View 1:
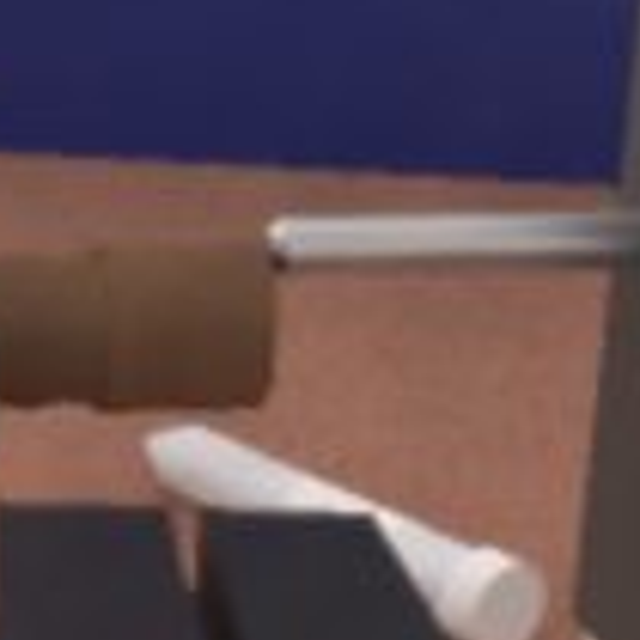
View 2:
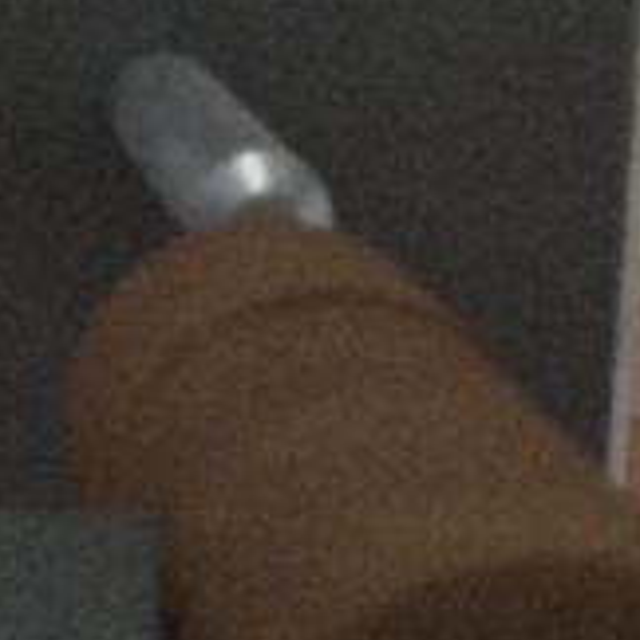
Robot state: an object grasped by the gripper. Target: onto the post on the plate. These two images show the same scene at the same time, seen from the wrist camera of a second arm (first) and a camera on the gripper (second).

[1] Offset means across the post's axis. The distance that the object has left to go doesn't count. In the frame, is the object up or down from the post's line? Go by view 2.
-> It's down from the line in the frame.
